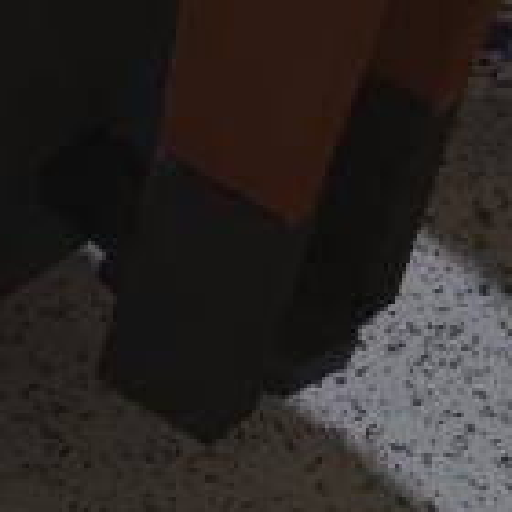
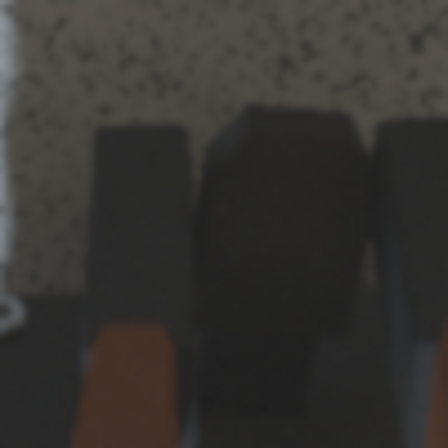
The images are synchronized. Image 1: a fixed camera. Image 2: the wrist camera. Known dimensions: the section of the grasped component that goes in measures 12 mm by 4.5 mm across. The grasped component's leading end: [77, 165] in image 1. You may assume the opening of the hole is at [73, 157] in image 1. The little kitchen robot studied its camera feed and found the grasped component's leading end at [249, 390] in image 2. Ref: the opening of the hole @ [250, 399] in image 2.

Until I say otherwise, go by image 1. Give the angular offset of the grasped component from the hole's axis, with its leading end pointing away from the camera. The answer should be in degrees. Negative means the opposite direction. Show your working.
Leading end at [77, 165]
30 mm back along its center line: [274, 326]
If it were straight, that would be at [293, 306]
The difference has a component of 3.1 px closer to the camera
At about 3.06 px/mm, that's 3.1 / 3.06 = 1.0 mm
Its rear end leans asin(1.0 / 30) = 2° that way, so its leading end points farther from the camera
Answer: 2

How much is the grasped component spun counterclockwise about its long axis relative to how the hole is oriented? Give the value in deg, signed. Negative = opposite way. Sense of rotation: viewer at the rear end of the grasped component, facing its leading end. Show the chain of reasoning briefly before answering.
Across its leading end, its midline runs from [71, 180] to [82, 150]
Matched to the hole, that would run from [72, 180] to [81, 150]
So it's rolled about 2° clockwise
Answer: -2

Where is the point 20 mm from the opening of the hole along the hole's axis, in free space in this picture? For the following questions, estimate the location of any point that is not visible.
[215, 249]

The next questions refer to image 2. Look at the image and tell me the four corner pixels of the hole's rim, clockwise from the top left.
[193, 383], [302, 382], [308, 416], [196, 417]

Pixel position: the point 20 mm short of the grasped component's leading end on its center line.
[275, 253]

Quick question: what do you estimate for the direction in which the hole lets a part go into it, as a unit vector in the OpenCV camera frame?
[0.02, 0.81, 0.59]

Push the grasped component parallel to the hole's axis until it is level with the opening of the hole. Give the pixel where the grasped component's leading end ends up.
[249, 394]

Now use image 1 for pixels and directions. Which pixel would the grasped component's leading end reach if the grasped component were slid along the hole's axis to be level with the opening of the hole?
[71, 162]
